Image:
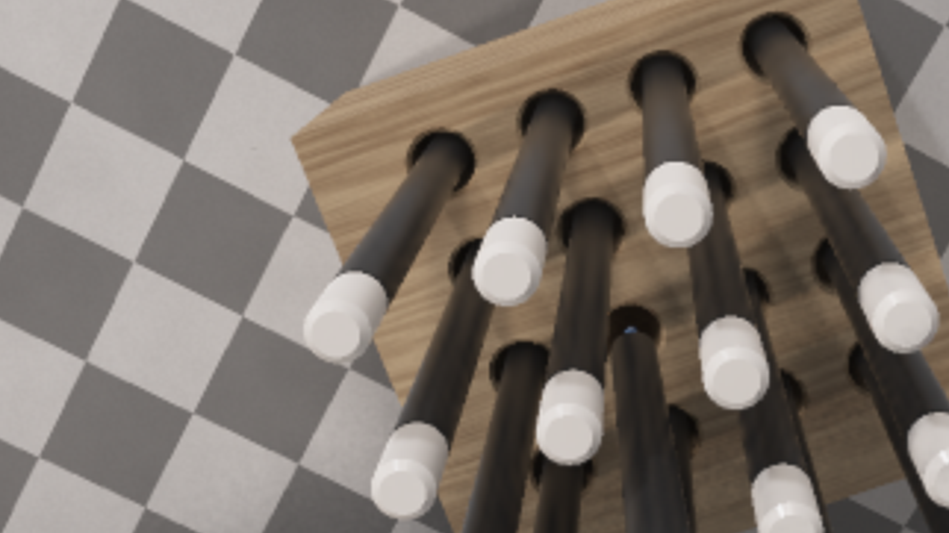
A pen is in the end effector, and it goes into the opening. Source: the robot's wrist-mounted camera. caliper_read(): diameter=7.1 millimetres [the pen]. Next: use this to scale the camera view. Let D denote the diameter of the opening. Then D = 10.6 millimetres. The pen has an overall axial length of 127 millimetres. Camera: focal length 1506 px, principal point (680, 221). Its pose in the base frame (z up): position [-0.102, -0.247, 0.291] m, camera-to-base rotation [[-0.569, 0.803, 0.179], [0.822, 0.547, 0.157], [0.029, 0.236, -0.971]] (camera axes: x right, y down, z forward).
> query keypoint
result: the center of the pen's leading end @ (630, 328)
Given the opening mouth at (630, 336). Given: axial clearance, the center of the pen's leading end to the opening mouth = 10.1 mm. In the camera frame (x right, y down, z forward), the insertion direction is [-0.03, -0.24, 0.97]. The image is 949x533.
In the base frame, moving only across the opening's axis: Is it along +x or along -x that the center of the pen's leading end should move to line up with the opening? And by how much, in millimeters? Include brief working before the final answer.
Move right ≈ 0.0 mm, along [-0.55, 0.83, 0.00]
Move farther from the camera ≈ 4.6 mm, along [0.83, 0.55, 0.00]
x: 0.0 × -0.55 + 4.6 × 0.83 = 3.8 mm
Answer: +x, 3.8 mm
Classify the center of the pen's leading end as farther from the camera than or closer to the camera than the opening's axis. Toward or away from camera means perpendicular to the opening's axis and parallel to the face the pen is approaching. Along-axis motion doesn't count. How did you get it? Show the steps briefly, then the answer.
Leading end at (630, 328), opening at (630, 336)
Gap along the axis ≈ 10.1 mm
Pushed straight in, it lands at (630, 310)
Its miss has a component of 26.1 px closer to the camera
Scale that way ≈ 5.65 px/mm
Offset = 26.1 / 5.65 = 4.6 mm
Answer: closer
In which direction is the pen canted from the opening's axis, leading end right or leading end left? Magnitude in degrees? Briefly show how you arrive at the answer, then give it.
Leading end at (630, 328)
50 mm back along its center line: (645, 436)
If it were straight, that would be at (629, 446)
The difference has a component of 15.7 px right
At about 7.71 px/mm, that's 15.7 / 7.71 = 2.0 mm
Its tail end leans asin(2.0 / 50) = 2° that way, so its leading end points left
Answer: left, 2°
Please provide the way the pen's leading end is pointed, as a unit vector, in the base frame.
[0.05, -0.02, -1.00]
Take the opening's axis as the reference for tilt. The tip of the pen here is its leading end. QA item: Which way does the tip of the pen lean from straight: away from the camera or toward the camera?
The tip leans 2° away from the camera.
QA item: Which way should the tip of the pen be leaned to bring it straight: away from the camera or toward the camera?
The tip should be leaned 2° toward the camera.
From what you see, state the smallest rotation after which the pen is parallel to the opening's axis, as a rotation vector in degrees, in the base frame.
[1, 3, 0]
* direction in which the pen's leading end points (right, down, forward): [-0.07, -0.21, 0.98]
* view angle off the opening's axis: 18°
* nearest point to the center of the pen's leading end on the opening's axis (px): (630, 355)
